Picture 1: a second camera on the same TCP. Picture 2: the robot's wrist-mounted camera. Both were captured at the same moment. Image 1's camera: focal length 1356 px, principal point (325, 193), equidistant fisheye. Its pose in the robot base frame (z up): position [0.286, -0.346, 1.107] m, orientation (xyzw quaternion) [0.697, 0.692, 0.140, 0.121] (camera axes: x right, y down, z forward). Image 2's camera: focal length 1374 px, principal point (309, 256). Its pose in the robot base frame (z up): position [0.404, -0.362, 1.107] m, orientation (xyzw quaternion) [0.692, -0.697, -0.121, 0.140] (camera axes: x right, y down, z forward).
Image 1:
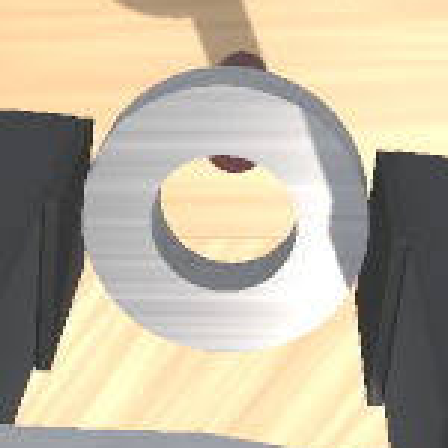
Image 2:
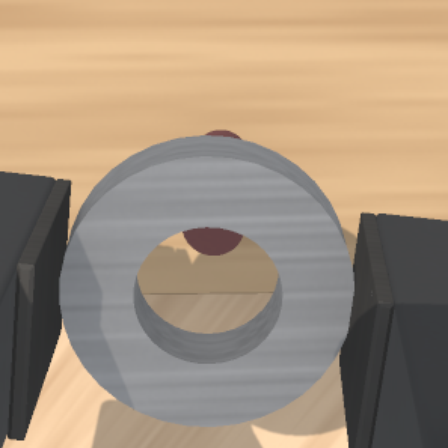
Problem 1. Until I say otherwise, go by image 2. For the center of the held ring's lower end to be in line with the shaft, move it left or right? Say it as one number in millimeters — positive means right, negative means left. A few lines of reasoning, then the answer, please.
Leading end at (207, 269), shaft at (213, 226)
Gap along the axis ≈ 16.9 mm
Pushed straight on, it lands at (213, 220)
Its miss has a component of 0.7 px left
Scale that way ≈ 7.81 px/mm
Offset = 0.7 / 7.81 = 0.1 mm
=> 0.1

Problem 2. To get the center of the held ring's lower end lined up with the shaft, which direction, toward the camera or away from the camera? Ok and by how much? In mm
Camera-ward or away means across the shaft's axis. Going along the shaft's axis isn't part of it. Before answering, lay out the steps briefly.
Image 2: leading end at (207, 269), shaft at (213, 226)
Image 1: leading end at (229, 198), shaft at (234, 144)
Let g be the gap along the axis, d the offset away from image 2's camera, and s the offset to the right in image 2
s ≈ -0.1 mm
In image 2 it looks 5.0 mm out along the axis: 0.34 g + 0.94 d = 5.0
In image 1 it looks 6.4 mm out along the axis: 0.33 g - 0.94 d = 6.4
Solving: g = 17.0 mm, d = -0.8 mm
=> away, 0.8 mm

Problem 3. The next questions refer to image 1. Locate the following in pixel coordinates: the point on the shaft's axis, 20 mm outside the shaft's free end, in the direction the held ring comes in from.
(228, 201)

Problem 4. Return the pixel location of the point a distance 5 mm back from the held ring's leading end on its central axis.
(226, 214)

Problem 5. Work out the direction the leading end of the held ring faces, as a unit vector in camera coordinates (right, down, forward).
[0.02, -0.36, 0.93]

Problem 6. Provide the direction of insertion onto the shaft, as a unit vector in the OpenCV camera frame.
[-0.03, -0.36, 0.93]

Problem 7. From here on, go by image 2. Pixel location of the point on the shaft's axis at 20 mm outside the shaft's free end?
(206, 286)

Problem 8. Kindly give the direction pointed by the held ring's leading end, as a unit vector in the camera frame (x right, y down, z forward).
[-0.07, -0.37, 0.93]

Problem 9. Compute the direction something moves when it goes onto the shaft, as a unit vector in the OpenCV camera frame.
[-0.03, -0.36, 0.93]

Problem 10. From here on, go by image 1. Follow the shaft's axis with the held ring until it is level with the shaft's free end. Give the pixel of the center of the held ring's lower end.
(234, 150)
